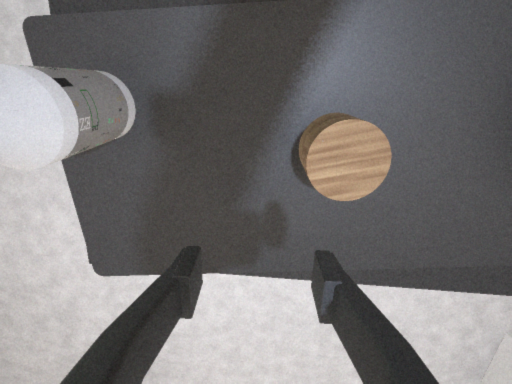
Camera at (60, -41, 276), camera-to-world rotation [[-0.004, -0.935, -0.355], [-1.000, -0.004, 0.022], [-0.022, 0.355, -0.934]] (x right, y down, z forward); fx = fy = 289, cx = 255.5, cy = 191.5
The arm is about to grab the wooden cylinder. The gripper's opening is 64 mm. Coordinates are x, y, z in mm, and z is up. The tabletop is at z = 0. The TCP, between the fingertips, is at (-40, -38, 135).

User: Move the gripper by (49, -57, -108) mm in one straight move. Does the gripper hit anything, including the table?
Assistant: Yes.

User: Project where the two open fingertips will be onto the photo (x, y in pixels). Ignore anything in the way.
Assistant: (288, 143) and (362, 146)

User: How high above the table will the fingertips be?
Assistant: 27 mm
